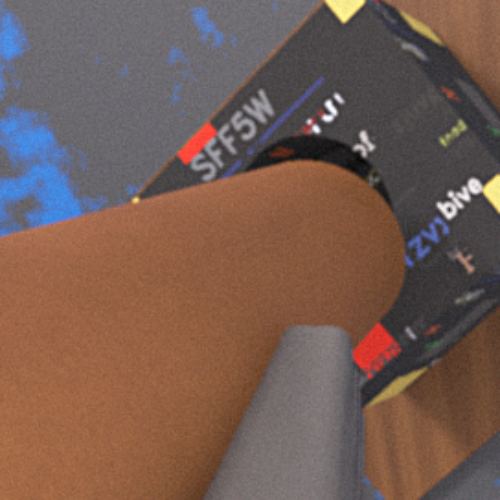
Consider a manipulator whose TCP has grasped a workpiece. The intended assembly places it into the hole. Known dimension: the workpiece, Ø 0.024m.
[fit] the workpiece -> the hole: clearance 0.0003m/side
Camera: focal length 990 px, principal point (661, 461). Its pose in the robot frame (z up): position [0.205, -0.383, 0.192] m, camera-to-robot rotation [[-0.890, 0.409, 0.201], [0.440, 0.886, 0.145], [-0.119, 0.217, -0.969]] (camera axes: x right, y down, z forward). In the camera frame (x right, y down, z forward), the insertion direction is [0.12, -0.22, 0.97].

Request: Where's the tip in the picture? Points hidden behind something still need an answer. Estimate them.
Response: (318, 251)

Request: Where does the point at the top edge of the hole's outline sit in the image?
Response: (307, 134)

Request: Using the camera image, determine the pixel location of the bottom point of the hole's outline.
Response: (319, 308)

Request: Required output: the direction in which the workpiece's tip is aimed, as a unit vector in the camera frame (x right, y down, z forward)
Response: [-0.08, -0.35, 0.93]

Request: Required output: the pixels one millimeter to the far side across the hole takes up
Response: 6.6

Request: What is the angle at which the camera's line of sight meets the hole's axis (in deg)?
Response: 26

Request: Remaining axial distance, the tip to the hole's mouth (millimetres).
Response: 8.9 mm

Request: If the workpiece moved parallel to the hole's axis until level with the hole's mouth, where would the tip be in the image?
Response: (346, 250)

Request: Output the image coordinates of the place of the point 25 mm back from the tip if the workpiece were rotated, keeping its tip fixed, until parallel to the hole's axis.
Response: (217, 253)

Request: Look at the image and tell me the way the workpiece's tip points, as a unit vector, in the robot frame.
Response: [0.11, -0.21, -0.97]

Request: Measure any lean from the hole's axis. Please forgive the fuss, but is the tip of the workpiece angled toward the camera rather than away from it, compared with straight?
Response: No

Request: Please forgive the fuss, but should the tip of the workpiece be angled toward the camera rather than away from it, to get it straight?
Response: Yes

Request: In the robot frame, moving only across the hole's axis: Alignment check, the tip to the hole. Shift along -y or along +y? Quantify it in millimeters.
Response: 5.6 mm -y

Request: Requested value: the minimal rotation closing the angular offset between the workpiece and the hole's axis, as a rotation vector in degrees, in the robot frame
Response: [12, 6, 0]

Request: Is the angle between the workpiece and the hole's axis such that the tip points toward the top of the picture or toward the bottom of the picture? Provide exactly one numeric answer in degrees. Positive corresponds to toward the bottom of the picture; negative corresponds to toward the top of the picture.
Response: -8

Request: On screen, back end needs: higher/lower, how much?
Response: Higher, 8°

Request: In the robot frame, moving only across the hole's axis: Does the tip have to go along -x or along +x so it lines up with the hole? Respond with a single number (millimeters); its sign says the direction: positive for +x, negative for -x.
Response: 2.5

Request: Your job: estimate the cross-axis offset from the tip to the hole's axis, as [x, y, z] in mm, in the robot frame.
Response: [2.5, -5.6, 0.0]

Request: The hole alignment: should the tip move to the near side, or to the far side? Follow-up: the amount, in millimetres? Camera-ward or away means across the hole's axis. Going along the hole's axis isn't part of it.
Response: 4.7 mm to the far side

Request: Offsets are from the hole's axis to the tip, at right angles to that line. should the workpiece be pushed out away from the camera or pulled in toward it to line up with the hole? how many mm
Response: pushed out away from the camera, 4.7 mm

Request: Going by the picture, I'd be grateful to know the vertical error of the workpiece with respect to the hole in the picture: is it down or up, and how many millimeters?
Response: Down, 3.9 mm

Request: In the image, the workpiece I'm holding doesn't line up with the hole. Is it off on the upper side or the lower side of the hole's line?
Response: lower
